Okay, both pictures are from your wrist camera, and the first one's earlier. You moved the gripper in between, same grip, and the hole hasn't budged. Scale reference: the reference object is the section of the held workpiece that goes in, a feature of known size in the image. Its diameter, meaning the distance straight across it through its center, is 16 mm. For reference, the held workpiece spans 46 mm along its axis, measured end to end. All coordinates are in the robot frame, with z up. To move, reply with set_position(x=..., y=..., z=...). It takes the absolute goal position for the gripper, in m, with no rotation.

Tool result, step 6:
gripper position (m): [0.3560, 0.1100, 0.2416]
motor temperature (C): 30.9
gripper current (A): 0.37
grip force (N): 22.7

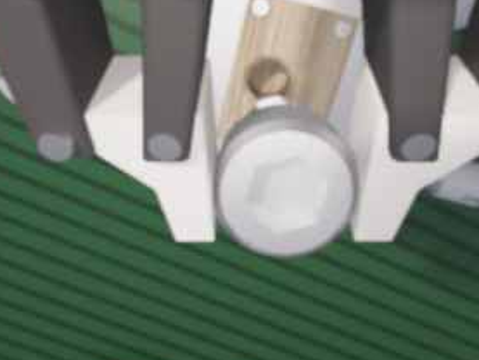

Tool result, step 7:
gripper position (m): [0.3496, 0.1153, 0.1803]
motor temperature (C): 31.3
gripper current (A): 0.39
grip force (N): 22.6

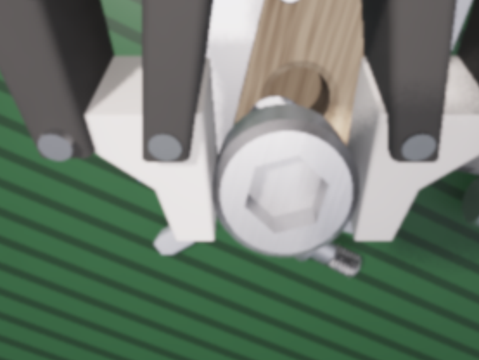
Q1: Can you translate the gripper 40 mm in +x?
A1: set_position(x=0.3896, y=0.1153, z=0.1803)
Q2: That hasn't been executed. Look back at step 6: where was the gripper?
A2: [0.3560, 0.1100, 0.2416]
